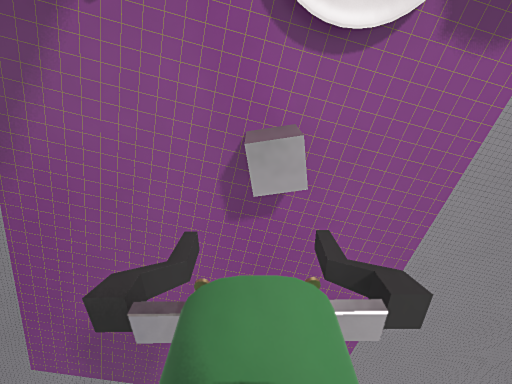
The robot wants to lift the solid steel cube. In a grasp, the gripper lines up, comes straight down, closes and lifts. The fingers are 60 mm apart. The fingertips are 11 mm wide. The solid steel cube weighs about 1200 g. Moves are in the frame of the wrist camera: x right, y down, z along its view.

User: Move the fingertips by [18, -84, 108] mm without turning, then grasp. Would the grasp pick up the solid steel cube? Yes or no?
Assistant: No

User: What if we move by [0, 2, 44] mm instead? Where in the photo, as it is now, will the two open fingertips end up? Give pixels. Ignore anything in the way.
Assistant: [212, 232] and [300, 231]

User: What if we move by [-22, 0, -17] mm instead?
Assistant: [140, 248] and [274, 246]
